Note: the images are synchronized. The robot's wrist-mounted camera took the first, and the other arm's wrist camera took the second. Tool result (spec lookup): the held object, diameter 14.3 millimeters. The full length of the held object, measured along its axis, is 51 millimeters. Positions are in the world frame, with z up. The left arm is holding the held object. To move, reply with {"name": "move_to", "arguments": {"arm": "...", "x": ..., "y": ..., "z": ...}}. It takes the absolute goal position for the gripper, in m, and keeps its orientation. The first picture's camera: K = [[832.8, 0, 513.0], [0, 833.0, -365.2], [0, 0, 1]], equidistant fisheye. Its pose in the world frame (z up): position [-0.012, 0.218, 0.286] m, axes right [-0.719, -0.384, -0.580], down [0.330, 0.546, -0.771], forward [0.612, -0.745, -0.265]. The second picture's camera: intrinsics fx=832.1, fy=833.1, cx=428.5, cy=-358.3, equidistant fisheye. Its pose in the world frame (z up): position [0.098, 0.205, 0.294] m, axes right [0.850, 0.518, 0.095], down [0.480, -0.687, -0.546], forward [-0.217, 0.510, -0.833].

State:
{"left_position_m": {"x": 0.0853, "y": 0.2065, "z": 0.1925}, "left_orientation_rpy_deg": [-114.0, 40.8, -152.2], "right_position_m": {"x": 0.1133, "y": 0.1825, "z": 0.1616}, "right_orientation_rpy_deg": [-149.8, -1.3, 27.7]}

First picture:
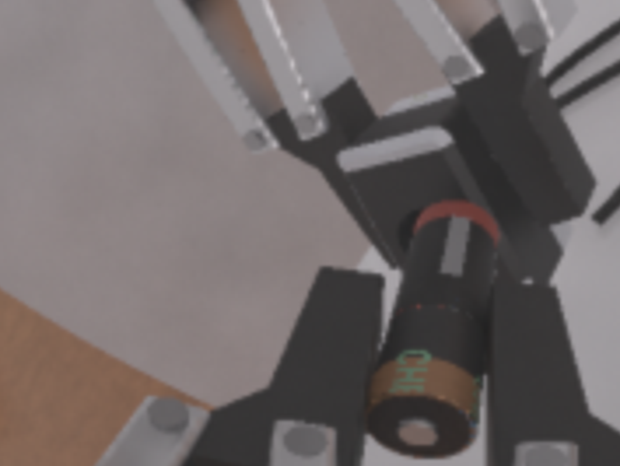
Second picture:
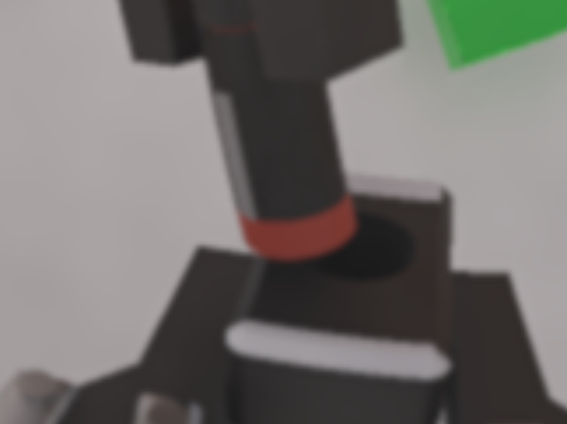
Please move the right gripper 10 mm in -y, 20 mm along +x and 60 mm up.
{"name": "move_to", "arguments": {"arm": "right", "x": 0.1333, "y": 0.1725, "z": 0.2216}}

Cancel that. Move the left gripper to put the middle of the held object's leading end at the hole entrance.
{"name": "move_to", "arguments": {"arm": "left", "x": 0.0924, "y": 0.2087, "z": 0.1891}}
